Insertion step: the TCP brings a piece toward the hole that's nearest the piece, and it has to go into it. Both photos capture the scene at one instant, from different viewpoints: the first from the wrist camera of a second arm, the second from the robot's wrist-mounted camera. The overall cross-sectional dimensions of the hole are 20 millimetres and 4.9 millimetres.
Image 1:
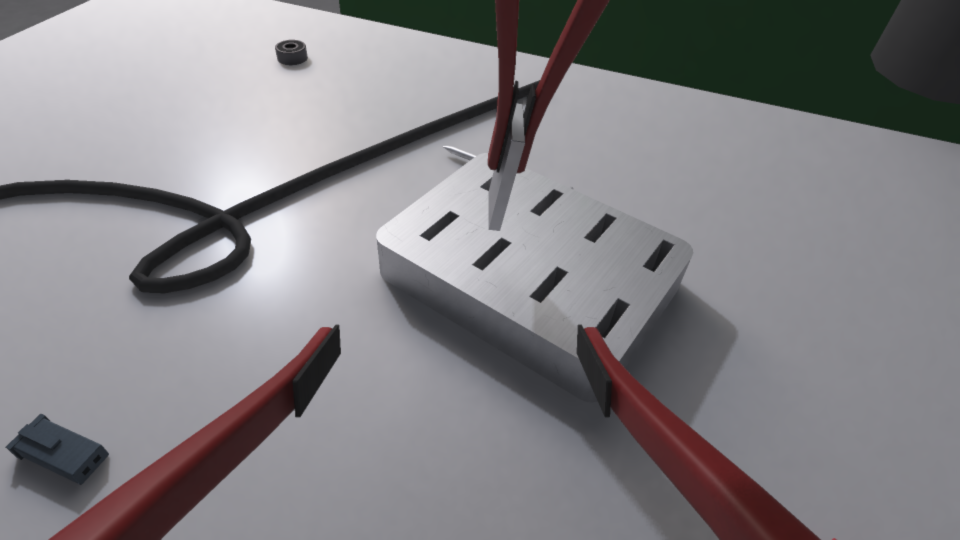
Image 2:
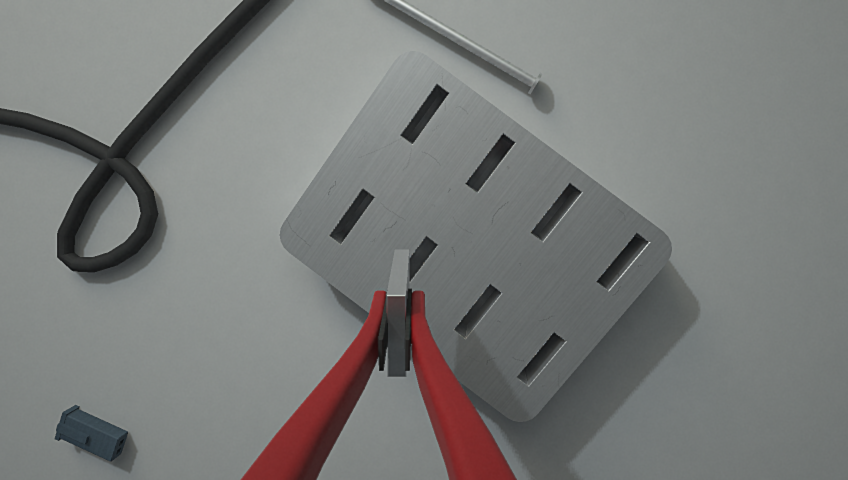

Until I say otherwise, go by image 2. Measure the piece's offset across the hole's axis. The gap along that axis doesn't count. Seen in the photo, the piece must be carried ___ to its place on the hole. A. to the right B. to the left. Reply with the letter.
A
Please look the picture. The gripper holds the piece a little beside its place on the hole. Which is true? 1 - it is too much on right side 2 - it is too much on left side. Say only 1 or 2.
2
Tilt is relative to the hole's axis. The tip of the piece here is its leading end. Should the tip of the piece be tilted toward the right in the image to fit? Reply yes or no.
yes
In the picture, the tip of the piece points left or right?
left
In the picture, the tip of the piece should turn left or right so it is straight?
right
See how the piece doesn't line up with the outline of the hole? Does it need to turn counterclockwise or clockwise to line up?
clockwise
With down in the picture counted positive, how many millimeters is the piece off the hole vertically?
1.2 mm
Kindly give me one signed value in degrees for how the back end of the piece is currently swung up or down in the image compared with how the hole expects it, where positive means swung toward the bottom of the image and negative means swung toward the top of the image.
+5.8°
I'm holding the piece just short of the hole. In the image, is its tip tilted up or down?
Up
